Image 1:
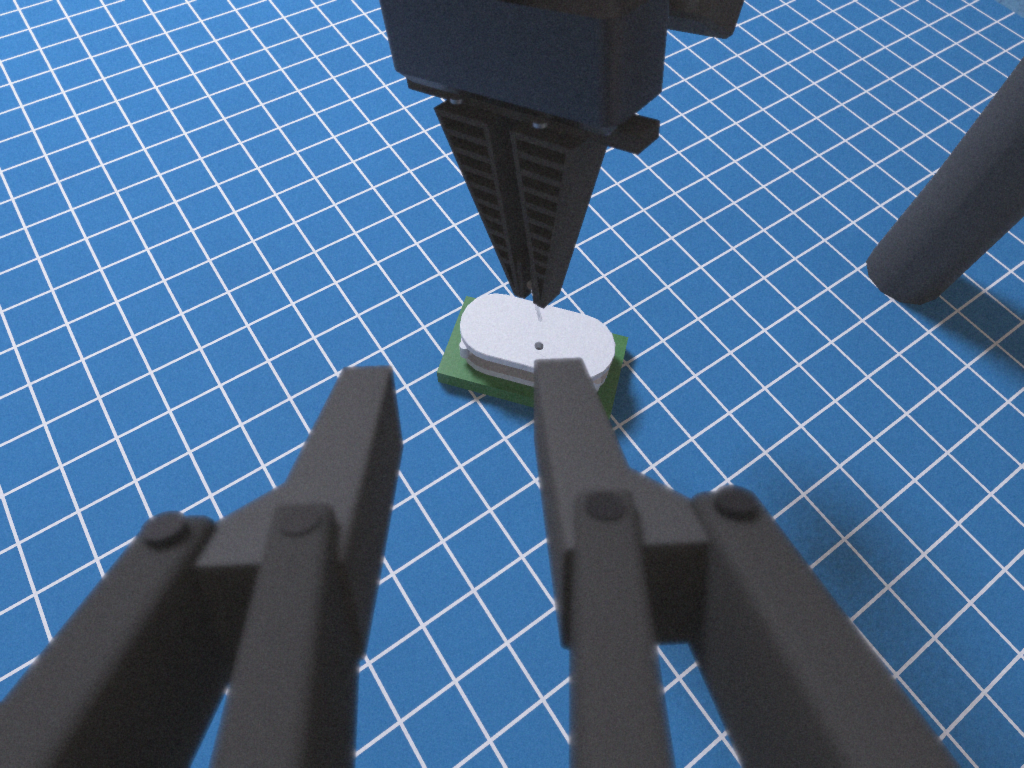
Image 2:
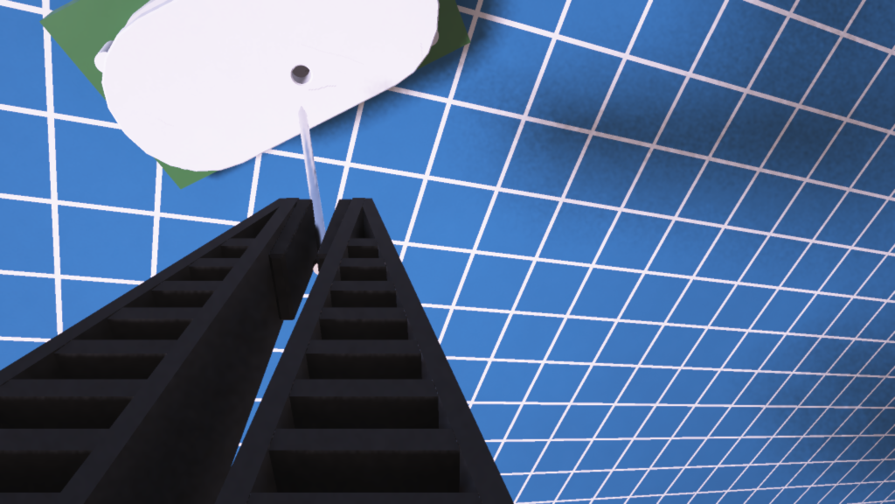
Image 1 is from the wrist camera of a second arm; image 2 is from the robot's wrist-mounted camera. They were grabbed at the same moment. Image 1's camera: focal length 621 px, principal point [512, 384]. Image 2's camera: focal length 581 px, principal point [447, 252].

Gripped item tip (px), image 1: [540, 321]
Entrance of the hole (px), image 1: [539, 346]
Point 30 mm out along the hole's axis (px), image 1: [544, 312]
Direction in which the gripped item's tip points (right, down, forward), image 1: [0.13, 0.25, 0.96]
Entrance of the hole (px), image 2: [301, 75]
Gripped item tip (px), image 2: [301, 106]
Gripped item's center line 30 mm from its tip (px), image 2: [316, 208]
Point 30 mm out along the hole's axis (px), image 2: [310, 123]
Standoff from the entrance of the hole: 20.7 mm
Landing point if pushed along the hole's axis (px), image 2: [296, 75]
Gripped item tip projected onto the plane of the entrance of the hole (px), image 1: [537, 344]
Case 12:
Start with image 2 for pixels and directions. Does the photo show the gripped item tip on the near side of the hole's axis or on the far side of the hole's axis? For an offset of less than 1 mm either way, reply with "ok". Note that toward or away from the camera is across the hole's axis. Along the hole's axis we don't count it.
ok
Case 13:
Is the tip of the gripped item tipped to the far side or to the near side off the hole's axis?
Near side
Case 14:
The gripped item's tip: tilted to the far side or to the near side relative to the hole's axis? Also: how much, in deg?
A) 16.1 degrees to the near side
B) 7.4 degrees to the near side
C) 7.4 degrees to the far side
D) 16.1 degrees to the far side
A
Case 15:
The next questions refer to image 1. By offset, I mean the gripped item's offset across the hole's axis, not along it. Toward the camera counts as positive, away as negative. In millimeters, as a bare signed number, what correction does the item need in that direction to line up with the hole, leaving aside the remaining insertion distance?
0.7
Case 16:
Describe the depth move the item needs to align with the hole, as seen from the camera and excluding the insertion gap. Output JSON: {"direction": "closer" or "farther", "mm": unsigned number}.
{"direction": "closer", "mm": 0.7}
